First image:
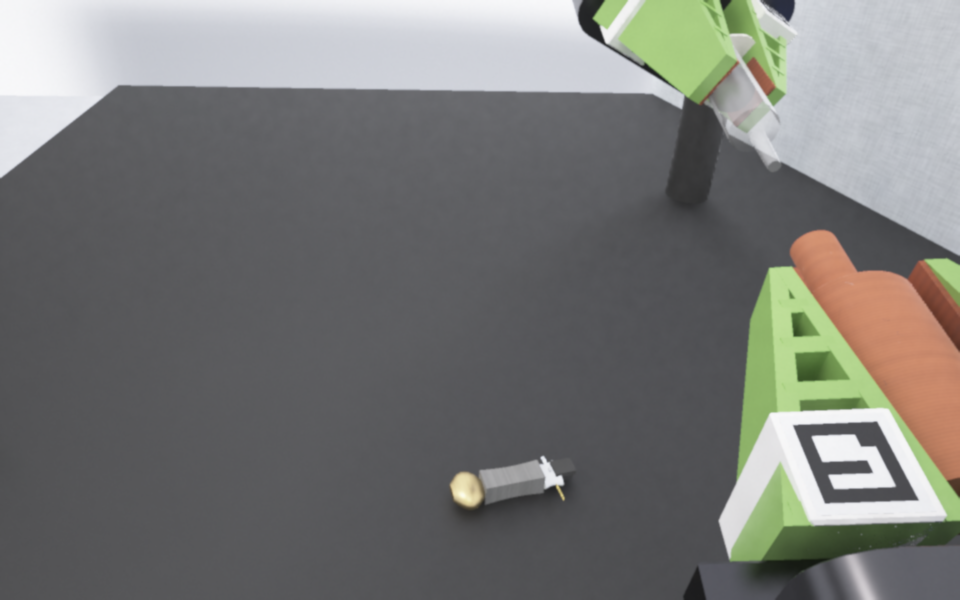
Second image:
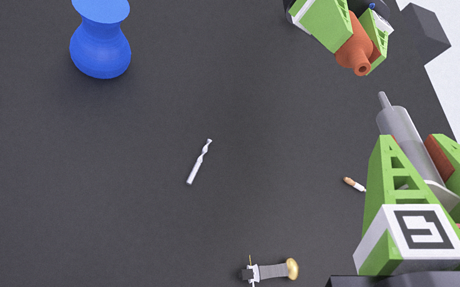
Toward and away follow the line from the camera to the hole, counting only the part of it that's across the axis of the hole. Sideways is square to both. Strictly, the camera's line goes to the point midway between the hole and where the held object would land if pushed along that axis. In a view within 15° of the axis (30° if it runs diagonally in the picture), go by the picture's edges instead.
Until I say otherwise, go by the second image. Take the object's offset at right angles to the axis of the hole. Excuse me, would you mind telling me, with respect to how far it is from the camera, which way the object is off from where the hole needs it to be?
Too near the camera
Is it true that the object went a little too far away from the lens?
No
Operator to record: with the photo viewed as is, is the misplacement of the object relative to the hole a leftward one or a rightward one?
Rightward
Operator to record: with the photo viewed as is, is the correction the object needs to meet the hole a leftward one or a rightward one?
Leftward
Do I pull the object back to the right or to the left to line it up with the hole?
left
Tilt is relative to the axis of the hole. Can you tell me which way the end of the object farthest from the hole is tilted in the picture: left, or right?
Left
